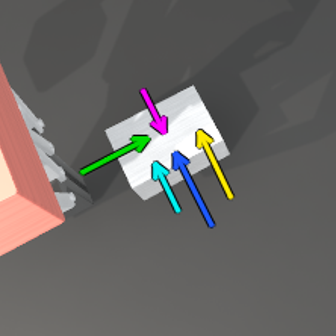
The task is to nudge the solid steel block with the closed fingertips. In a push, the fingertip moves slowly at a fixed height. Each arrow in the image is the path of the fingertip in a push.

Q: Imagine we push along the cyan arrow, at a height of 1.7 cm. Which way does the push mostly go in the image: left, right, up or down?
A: up

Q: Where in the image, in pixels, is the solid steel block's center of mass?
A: (169, 142)

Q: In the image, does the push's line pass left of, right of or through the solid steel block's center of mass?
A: Left of it

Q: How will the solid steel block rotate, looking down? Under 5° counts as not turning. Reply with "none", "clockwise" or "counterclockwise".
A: clockwise
